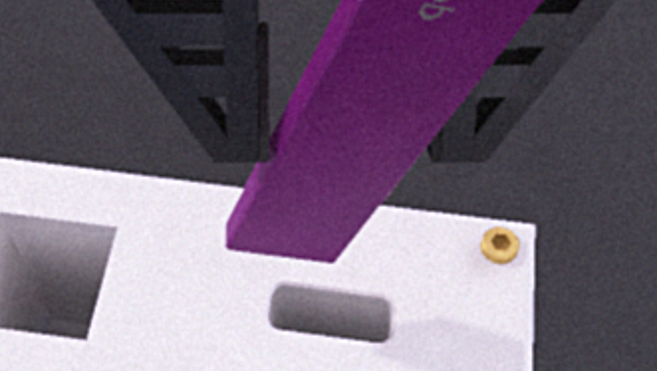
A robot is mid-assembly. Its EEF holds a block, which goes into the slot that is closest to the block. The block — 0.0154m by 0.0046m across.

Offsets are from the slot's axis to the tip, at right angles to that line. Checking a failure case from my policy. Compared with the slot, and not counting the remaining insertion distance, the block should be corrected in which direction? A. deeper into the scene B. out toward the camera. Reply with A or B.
B

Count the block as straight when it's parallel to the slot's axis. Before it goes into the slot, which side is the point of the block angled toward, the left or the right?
It's angled toward the left.

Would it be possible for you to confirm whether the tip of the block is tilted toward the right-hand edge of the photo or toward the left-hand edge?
It is tilted toward the left-hand edge.

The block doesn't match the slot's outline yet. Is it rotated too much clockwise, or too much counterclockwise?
It's rotated too much counterclockwise.

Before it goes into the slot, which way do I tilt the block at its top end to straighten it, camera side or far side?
Far side

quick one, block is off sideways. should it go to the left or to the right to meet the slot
to the right
